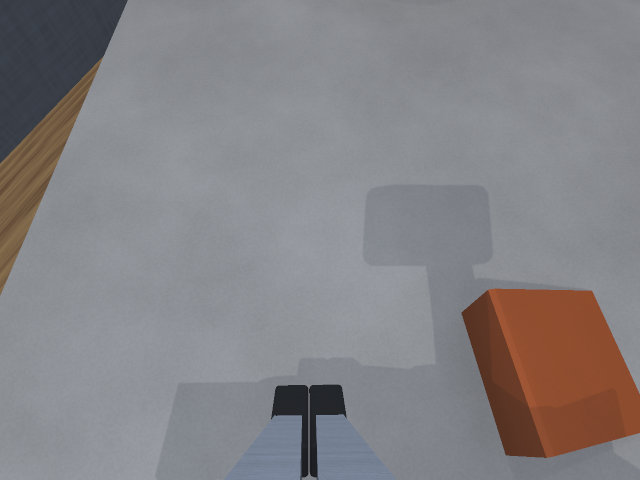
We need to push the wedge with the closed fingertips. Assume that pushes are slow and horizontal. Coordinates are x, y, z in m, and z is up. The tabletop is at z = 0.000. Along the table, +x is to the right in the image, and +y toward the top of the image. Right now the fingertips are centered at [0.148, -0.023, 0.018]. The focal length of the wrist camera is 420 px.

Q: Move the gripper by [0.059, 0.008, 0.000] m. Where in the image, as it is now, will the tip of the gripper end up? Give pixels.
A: [530, 365]

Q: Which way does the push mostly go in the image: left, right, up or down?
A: right

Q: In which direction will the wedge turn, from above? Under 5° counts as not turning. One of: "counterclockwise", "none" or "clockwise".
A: none

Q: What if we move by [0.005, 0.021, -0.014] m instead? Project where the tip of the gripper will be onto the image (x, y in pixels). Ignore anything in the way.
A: [326, 330]

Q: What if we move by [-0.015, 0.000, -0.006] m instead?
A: [253, 400]
